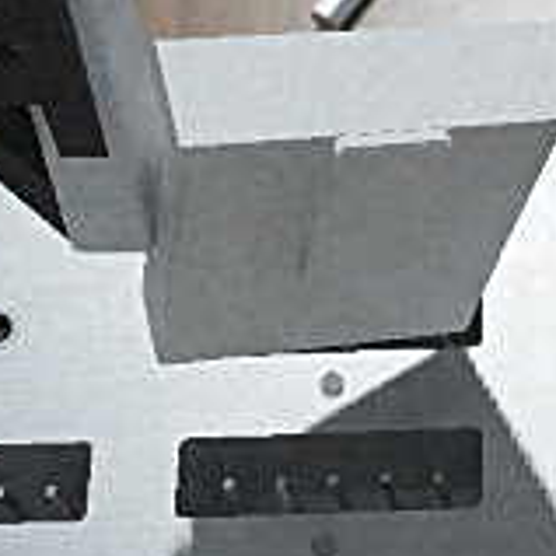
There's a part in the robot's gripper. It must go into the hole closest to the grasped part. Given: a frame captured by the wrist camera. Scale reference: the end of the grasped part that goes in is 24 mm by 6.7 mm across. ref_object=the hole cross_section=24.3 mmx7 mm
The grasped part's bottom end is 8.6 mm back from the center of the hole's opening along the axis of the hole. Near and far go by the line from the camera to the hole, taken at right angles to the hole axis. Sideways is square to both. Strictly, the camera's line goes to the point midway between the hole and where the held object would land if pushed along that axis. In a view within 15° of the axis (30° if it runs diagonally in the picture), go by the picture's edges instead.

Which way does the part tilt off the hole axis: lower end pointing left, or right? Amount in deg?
Left, 19°
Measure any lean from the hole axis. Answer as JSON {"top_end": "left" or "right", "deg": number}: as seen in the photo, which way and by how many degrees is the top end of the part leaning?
{"top_end": "right", "deg": 19}
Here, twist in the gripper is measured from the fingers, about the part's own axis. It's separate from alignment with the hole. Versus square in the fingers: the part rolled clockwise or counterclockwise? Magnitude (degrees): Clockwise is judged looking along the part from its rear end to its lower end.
Counterclockwise, 16°
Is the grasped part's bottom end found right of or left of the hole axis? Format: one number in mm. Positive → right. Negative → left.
-1.9
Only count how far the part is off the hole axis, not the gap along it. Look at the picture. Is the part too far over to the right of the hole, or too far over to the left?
left
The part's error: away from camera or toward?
Toward the camera.
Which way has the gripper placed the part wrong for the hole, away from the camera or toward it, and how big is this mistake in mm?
Toward the camera, 4.0 mm.
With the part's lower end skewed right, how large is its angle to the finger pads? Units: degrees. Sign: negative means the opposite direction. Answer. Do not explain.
-16
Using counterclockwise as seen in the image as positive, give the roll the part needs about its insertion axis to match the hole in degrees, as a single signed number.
-16
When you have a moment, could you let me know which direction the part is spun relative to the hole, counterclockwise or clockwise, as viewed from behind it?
Counterclockwise
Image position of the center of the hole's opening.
[336, 314]
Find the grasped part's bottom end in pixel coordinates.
[307, 310]
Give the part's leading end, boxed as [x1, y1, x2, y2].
[139, 256, 468, 368]
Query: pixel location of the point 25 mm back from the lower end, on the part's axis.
[366, 119]
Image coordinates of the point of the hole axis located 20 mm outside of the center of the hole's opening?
[278, 174]
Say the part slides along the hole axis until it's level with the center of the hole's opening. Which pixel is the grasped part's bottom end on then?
[331, 363]
